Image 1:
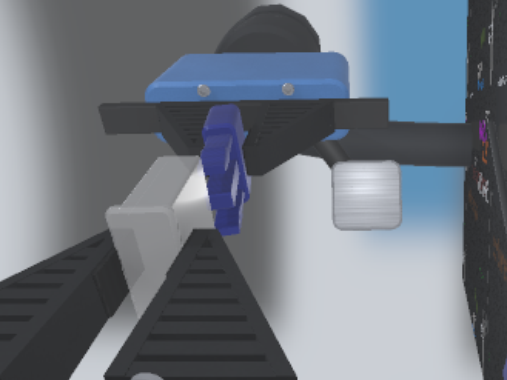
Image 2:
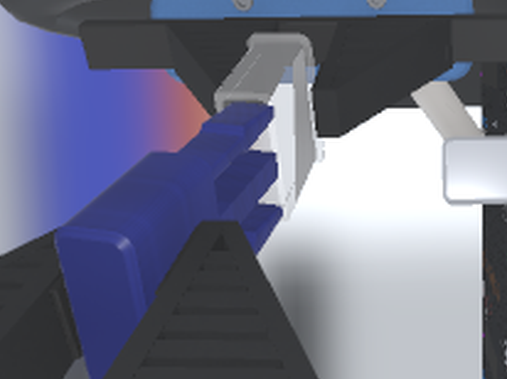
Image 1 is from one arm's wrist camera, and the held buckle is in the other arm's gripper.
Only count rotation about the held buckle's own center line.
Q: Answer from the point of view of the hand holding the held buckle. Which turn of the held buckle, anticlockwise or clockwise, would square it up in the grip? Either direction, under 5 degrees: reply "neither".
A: neither

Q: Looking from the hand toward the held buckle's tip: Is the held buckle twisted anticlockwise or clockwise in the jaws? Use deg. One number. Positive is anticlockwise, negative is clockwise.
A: -3

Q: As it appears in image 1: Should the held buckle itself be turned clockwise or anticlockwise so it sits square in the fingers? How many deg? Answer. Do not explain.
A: 3 degrees clockwise

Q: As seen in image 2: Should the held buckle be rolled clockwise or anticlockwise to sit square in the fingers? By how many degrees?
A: 3 degrees anticlockwise
